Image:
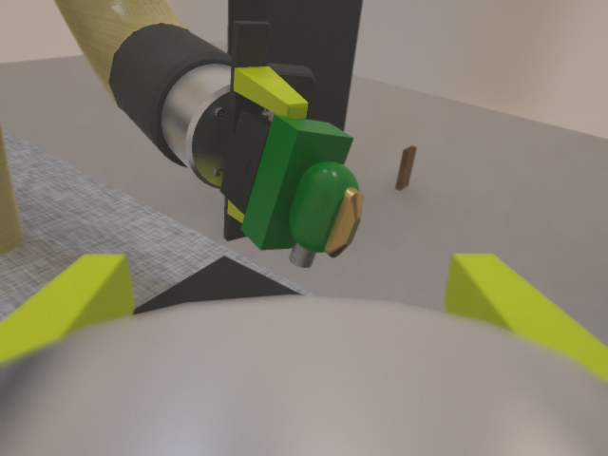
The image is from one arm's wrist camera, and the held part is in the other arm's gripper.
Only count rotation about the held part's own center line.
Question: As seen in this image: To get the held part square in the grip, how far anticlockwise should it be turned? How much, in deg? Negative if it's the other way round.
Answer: 13
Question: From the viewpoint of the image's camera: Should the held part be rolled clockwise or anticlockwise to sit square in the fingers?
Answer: anticlockwise
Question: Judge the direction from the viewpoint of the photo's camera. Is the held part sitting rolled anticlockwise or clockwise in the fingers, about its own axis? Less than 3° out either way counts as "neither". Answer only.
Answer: clockwise
